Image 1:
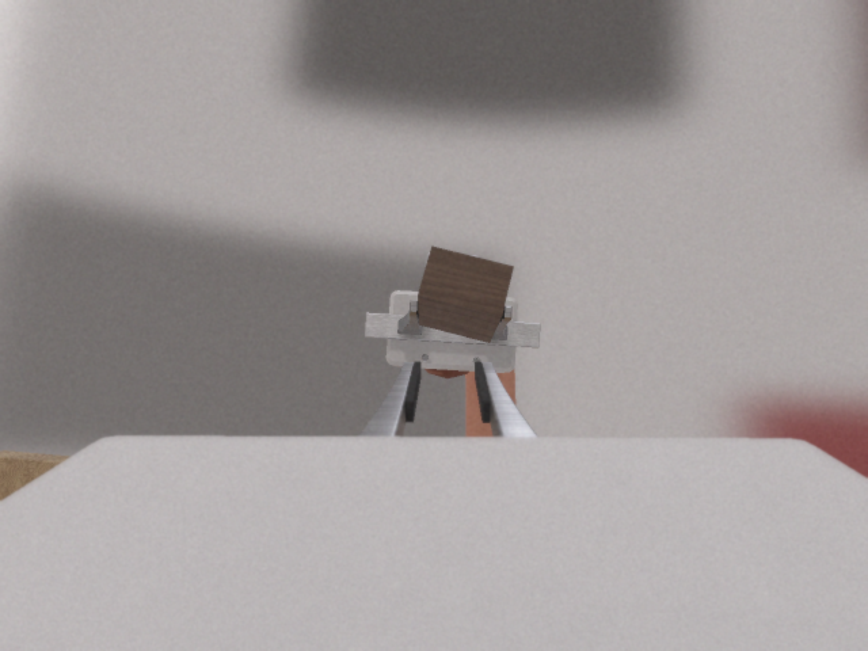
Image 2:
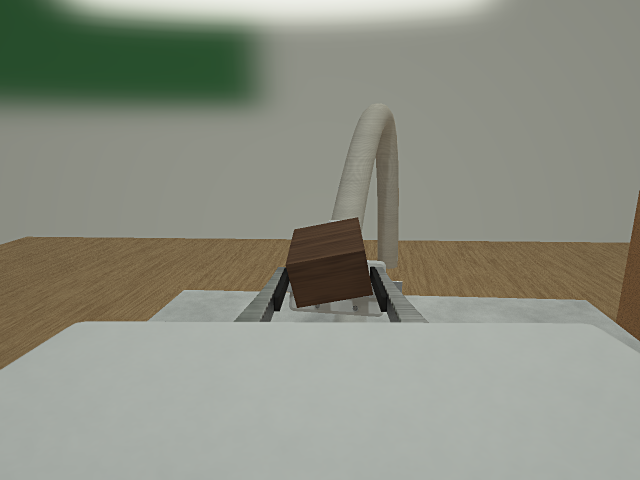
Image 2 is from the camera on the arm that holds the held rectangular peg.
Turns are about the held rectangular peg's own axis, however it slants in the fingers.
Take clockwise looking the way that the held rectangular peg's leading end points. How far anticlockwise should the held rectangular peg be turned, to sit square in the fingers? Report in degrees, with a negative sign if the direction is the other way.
-11.3
